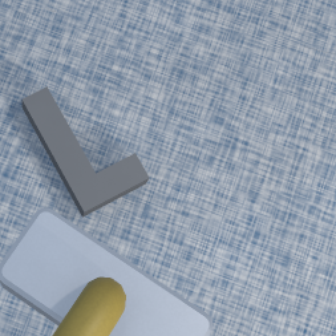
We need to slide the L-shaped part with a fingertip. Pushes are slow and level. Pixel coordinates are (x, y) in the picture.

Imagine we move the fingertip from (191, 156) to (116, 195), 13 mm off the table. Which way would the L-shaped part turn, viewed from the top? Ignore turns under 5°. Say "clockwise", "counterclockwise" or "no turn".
clockwise
